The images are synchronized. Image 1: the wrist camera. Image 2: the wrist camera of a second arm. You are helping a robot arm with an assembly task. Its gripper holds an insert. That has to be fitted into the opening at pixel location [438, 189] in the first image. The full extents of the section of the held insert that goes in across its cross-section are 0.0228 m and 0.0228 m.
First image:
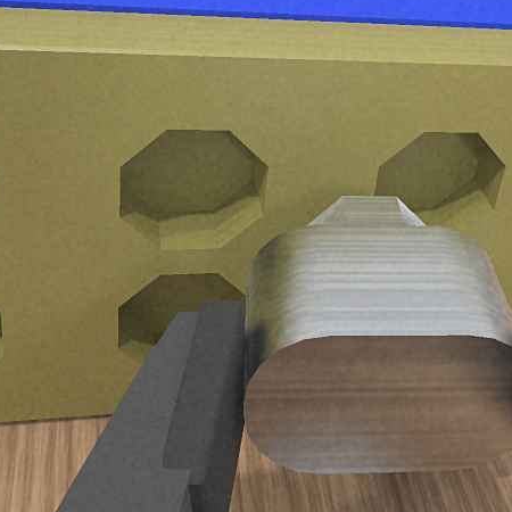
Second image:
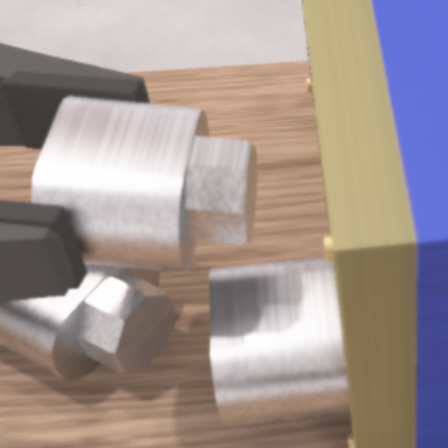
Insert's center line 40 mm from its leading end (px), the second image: (72, 178)
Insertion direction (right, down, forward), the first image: [-0.25, -0.56, 0.79]
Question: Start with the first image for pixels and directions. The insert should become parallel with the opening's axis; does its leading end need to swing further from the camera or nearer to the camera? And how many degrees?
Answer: Nearer, 10°
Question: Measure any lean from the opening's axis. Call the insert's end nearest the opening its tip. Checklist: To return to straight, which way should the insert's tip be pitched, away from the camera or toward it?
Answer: The tip should be pitched 10° toward the camera.
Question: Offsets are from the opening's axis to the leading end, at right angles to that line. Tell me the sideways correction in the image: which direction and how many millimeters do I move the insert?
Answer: Right, 17.3 mm
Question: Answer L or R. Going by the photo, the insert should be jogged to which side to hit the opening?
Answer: R
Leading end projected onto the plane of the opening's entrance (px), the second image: (324, 187)
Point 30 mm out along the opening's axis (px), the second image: (192, 259)
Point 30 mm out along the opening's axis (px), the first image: (489, 286)
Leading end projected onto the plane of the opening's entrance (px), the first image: (344, 196)
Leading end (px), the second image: (251, 194)
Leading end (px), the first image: (364, 249)
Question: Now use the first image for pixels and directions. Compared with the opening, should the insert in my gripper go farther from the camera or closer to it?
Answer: It should go farther from the camera.
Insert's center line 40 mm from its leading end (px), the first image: (391, 395)
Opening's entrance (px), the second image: (331, 245)
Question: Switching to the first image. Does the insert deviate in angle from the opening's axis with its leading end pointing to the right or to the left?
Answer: Right
